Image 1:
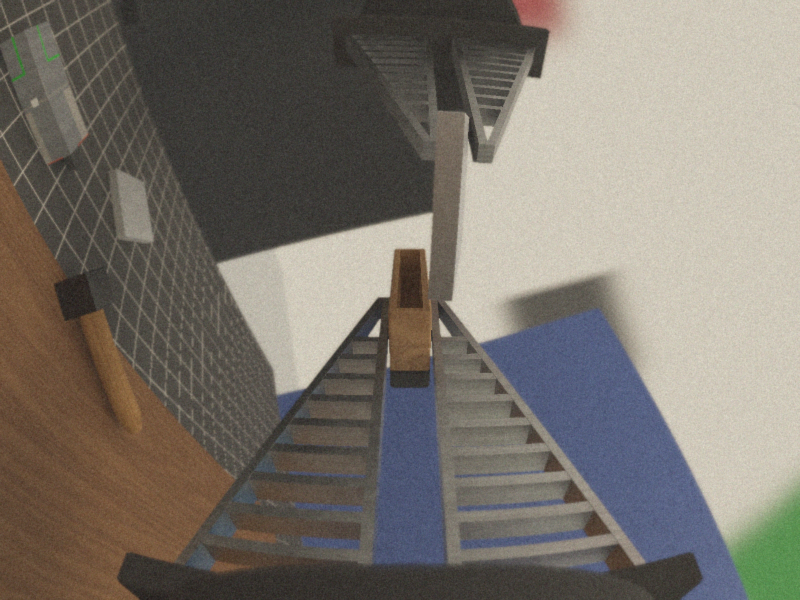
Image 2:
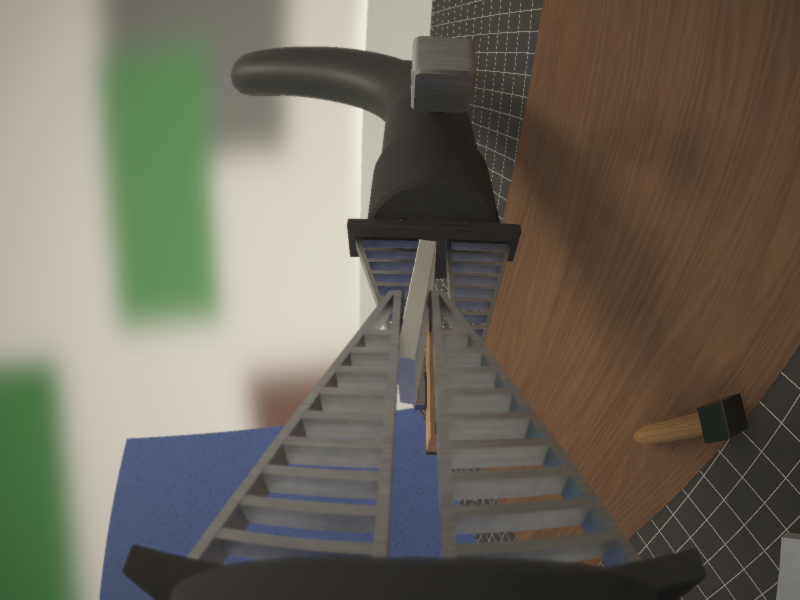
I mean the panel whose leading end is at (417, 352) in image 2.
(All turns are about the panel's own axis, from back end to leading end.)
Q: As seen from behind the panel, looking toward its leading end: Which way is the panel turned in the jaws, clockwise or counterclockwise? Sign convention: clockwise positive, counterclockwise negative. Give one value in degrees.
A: +9
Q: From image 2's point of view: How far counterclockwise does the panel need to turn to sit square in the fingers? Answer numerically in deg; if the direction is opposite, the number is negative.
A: +9
